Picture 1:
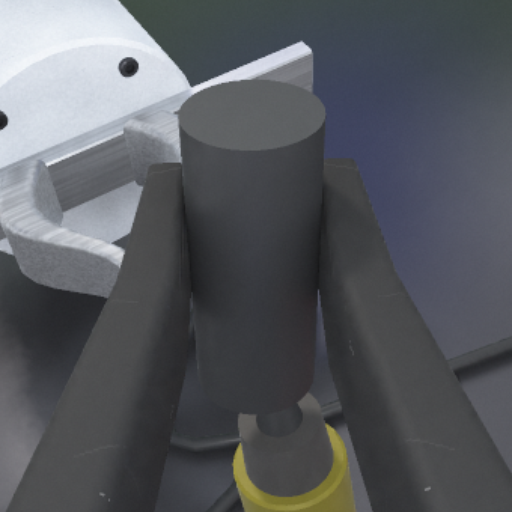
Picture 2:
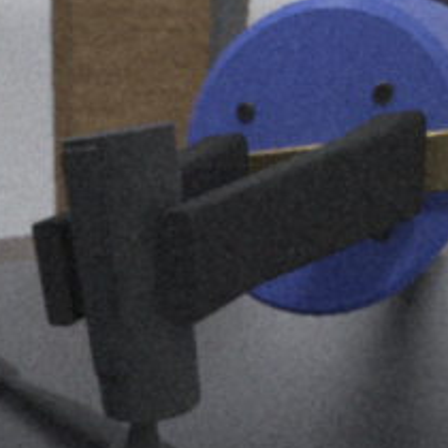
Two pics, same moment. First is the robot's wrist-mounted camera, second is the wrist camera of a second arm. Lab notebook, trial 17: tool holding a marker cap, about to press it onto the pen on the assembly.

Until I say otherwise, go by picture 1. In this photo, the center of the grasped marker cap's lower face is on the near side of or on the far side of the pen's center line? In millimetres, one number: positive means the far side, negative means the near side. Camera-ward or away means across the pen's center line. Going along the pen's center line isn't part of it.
1
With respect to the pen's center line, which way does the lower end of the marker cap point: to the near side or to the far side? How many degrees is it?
near side, 0.9°
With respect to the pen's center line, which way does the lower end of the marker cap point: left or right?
left
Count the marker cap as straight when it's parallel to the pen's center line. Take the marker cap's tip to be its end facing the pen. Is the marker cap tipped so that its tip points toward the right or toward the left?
Its tip points toward the left.
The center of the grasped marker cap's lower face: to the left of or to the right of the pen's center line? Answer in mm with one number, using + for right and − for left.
-2
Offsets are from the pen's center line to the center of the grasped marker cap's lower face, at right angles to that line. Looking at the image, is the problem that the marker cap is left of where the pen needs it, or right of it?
It's left of it.
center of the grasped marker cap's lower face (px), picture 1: (256, 372)
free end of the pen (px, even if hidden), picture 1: (272, 388)
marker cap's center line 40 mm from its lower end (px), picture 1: (252, 148)
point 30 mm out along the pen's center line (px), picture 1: (238, 242)
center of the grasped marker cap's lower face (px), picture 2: (151, 405)
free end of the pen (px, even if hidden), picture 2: (143, 417)
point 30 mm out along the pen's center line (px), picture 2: (149, 248)
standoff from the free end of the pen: 3 mm
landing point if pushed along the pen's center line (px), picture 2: (151, 421)
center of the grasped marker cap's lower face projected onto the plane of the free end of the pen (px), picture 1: (259, 385)
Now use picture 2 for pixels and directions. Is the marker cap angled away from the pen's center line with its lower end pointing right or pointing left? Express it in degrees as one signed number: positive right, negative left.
9.0
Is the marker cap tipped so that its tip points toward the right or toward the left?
Its tip points toward the right.
